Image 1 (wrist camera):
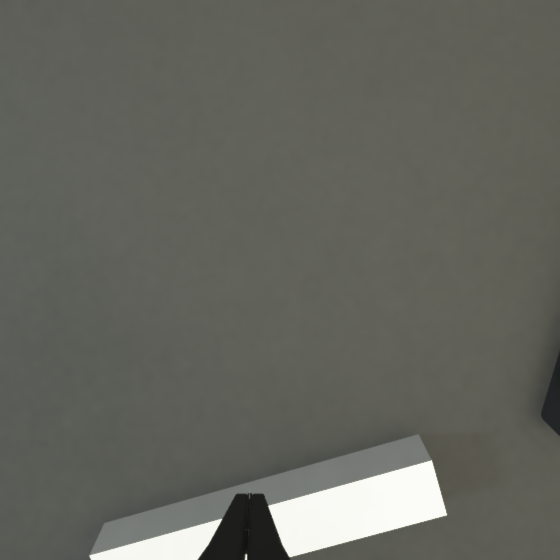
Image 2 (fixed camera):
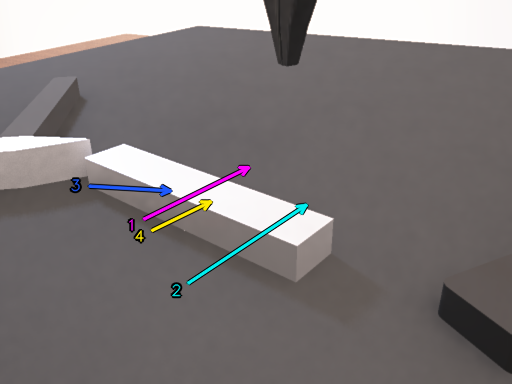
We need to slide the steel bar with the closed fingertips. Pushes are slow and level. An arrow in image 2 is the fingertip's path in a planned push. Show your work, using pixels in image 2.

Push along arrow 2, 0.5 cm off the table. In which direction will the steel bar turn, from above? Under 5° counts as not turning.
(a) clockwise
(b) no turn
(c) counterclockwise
Center of mass: (193, 199)
Path: (188, 282) to (306, 205)
Looking along the push, its line passes 5.3 cm right of the center of mass.
Pushing on the right turns it counterclockwise.
Answer: c
